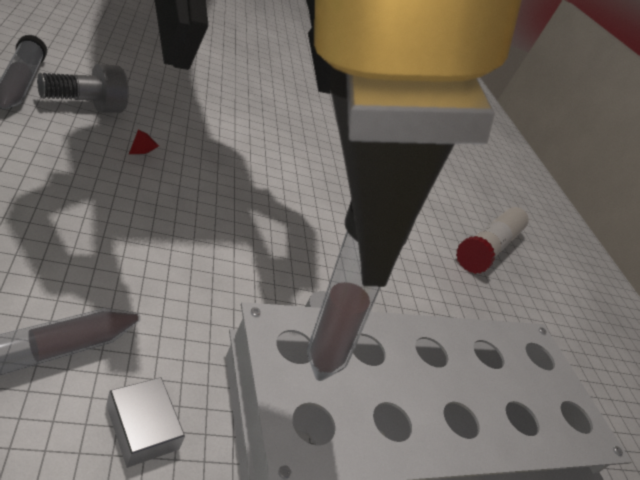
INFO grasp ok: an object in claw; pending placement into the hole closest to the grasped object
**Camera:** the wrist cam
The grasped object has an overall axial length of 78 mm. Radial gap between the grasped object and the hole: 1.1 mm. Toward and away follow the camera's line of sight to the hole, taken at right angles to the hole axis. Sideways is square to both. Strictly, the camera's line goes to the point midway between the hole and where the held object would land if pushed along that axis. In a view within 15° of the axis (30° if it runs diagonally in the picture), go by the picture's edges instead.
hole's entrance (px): (314, 423)
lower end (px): (319, 376)
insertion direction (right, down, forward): [-0.37, 0.71, 0.60]
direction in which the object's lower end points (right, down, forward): [-0.22, 0.74, 0.64]
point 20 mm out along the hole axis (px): (334, 394)
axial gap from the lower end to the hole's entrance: 19.6 mm
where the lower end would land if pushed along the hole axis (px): (301, 405)
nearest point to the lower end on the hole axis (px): (333, 395)
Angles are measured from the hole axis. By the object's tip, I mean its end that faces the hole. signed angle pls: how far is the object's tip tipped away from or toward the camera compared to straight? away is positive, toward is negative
+5°
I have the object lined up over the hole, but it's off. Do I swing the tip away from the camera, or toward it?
Toward the camera.
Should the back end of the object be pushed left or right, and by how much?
Right, 7°
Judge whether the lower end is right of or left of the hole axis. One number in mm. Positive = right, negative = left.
-7.9
